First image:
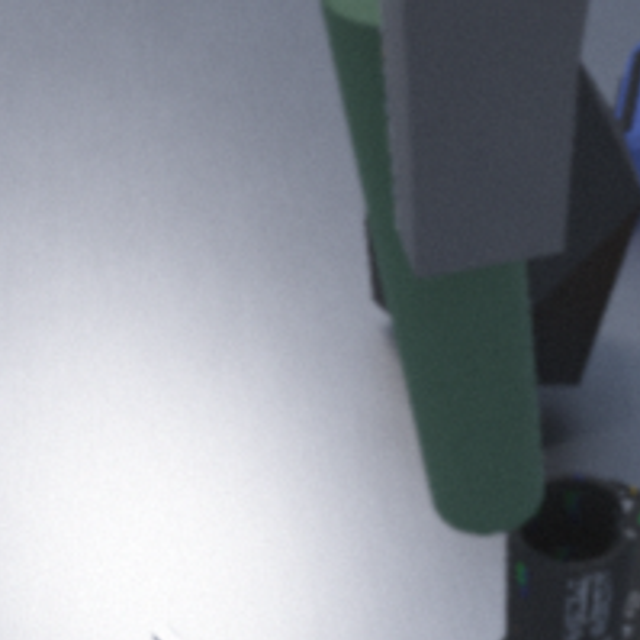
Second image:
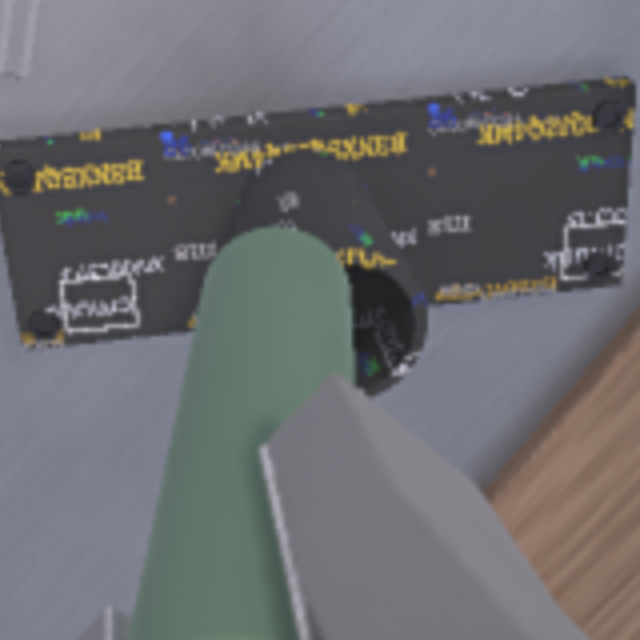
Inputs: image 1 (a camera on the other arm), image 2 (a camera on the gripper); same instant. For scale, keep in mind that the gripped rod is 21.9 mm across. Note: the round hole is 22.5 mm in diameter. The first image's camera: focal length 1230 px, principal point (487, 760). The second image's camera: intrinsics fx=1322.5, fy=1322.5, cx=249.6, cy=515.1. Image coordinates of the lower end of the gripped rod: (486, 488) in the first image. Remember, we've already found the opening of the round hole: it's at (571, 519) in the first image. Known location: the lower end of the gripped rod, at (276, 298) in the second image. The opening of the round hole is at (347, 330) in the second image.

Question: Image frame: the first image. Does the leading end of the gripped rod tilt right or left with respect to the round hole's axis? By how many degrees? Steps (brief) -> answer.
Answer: Leading end at (486, 488)
50 mm back along its center line: (456, 288)
If it were straight, that would be at (484, 261)
The difference has a component of 26.2 px left
At about 6.43 px/mm, that's 26.2 / 6.43 = 4.1 mm
Its back end leans asin(4.1 / 50) = 5° that way, so its leading end points right
Final answer: 5° right
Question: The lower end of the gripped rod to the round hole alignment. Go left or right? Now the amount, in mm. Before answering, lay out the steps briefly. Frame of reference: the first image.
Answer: Leading end at (486, 488), round hole at (571, 519)
Gap along the axis ≈ 14.1 mm
Pushed straight in, it lands at (487, 537)
Its miss has a component of 83.6 px left
Scale that way ≈ 4.95 px/mm
Offset = 83.6 / 4.95 = 16.9 mm
Final answer: 16.9 mm right
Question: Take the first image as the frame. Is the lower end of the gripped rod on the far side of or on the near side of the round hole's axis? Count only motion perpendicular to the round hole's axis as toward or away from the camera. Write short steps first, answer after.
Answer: The first image: leading end at (486, 488), round hole at (571, 519)
The second image: leading end at (276, 298), round hole at (347, 330)
Let g be the gap along the axis, d the offset away from the first image's camera, and s the offset to the right in the first image
s ≈ -16.9 mm
In the first image it looks 4.8 mm out along the axis: 0.67 g + 0.74 d + 0.04 s = 4.8
In the second image it looks -8.0 mm across the axis (right is positive): 0.99 d + 0.16 s = -8.0
Solving: g = 14.1 mm, d = -5.3 mm
Final answer: Near side
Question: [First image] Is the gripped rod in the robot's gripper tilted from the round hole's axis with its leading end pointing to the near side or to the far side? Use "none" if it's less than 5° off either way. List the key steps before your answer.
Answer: Leading end at (486, 488)
50 mm back along its center line: (456, 288)
If it were straight, that would be at (484, 261)
The difference has a component of 24.8 px to the near side
At about 4.23 px/mm, that's 24.8 / 4.23 = 5.9 mm
Its back end leans asin(5.9 / 50) = 7° that way, so its leading end points to the far side
Final answer: Far side
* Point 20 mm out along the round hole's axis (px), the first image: (577, 446)
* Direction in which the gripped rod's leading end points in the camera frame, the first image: [0.09, 0.41, 0.91]
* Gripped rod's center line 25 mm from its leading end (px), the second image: (270, 368)
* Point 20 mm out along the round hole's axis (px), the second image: (368, 383)
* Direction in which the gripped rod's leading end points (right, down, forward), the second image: [0.05, -0.51, 0.86]
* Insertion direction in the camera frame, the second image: [-0.10, -0.52, 0.85]
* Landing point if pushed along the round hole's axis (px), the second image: (266, 264)
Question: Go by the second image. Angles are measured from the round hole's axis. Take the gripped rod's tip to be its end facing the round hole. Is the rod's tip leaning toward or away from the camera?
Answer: It's leaning away from the camera.
